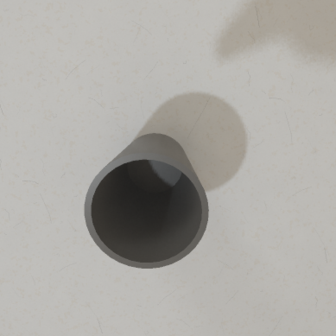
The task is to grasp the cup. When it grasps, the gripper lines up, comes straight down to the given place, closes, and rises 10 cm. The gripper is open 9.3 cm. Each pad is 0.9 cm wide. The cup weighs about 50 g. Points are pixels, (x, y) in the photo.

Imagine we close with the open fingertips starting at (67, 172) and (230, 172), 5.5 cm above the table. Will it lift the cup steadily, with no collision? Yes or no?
Yes
